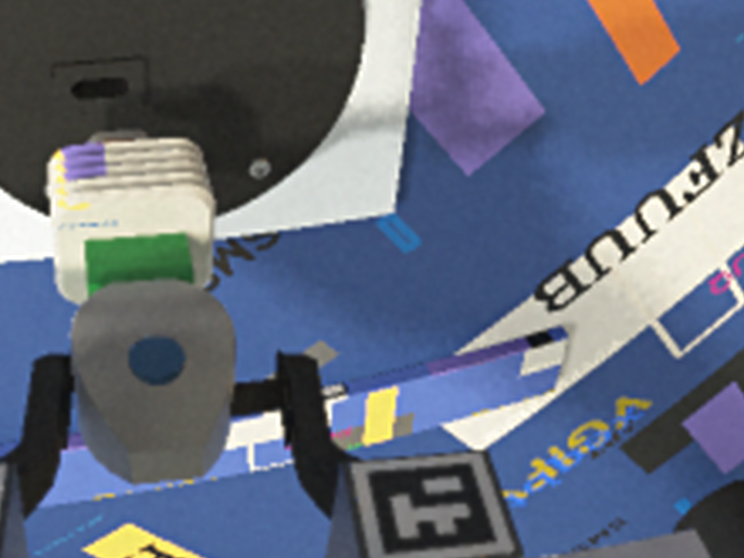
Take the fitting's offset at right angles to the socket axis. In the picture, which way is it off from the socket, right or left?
right
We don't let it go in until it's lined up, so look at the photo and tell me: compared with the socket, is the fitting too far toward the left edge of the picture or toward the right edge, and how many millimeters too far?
Toward the right edge, 1.1 mm
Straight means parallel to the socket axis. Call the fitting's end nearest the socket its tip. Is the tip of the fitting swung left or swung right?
It's swung right.
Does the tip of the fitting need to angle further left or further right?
Further left
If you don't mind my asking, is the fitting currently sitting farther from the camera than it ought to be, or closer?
farther
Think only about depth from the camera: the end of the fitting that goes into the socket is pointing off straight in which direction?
Toward the camera
